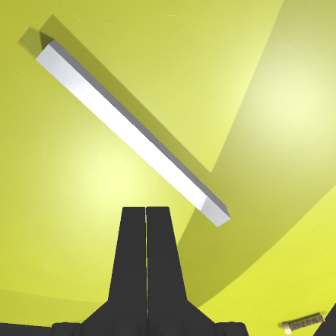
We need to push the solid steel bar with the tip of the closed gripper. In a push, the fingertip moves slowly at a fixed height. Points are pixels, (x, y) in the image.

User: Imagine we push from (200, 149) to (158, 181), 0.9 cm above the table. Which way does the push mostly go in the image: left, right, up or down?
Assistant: left

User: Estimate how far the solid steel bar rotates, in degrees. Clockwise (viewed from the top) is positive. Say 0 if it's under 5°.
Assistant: 18
